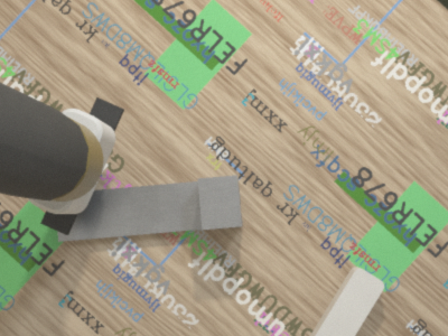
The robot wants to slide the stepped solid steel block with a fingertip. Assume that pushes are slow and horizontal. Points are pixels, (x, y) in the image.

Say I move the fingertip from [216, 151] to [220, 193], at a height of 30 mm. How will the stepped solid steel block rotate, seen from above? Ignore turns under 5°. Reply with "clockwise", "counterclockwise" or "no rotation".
clockwise

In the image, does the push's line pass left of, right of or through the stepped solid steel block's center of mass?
Right of it

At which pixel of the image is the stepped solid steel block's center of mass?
[179, 206]

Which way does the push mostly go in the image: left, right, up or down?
down
